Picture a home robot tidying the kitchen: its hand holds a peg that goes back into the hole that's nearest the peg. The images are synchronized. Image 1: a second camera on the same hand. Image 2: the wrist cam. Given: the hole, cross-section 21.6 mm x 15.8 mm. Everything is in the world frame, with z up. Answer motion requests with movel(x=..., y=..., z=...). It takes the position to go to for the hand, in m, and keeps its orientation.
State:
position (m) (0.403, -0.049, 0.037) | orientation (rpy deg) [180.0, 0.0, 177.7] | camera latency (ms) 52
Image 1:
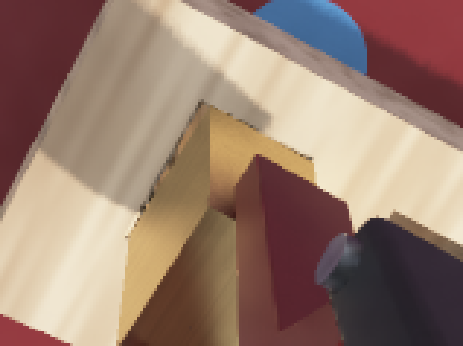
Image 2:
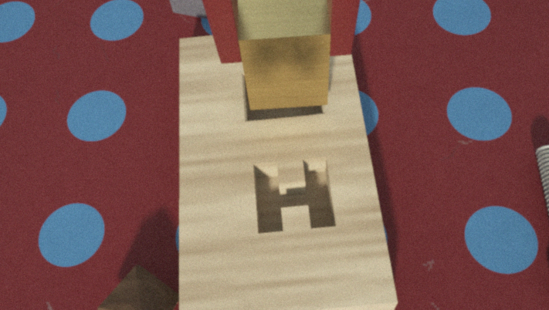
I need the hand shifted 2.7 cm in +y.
movel(x=0.403, y=-0.022, z=0.037)
